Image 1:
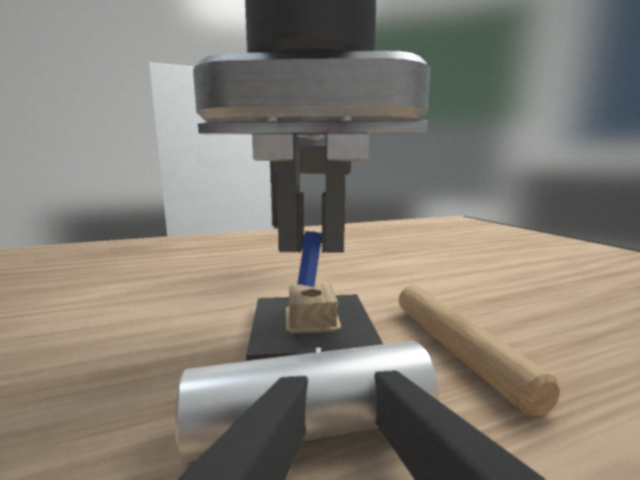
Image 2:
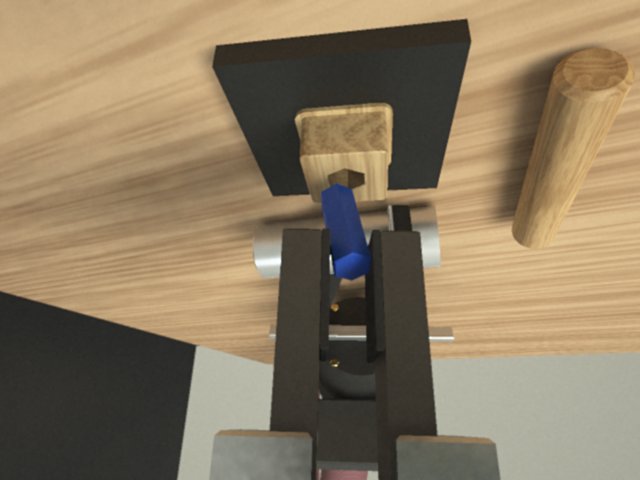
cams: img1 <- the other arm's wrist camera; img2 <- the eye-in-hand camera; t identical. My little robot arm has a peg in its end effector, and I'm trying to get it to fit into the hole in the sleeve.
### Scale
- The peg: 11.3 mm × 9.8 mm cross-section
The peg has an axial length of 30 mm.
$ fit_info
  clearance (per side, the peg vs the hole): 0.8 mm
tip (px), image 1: (305, 286)
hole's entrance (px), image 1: (311, 292)
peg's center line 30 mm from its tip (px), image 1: (313, 233)
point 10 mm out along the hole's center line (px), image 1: (311, 275)
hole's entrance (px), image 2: (346, 180)
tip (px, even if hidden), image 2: (336, 196)
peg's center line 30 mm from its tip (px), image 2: (352, 267)
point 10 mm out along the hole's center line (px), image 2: (346, 208)
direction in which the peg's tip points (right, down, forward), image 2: [-0.11, -0.70, 0.71]
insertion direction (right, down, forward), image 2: [0.03, -0.91, 0.41]
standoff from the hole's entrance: 4.8 mm
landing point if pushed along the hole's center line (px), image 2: (336, 183)
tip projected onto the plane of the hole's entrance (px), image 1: (306, 294)
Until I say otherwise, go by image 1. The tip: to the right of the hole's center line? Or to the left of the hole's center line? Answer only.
left
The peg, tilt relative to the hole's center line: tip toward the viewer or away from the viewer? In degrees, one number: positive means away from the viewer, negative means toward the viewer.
-21
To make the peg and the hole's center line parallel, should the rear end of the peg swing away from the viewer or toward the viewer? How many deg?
toward, 21 deg
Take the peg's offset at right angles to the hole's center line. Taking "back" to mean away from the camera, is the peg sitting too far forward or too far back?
too far forward
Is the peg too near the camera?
Yes
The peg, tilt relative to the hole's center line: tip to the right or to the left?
left
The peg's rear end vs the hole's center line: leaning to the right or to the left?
right
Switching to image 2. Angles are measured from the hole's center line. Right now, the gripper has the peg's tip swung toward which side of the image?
Left
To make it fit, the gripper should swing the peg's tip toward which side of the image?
Right
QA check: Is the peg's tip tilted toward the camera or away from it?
The tip is tilted 21° away from the camera.
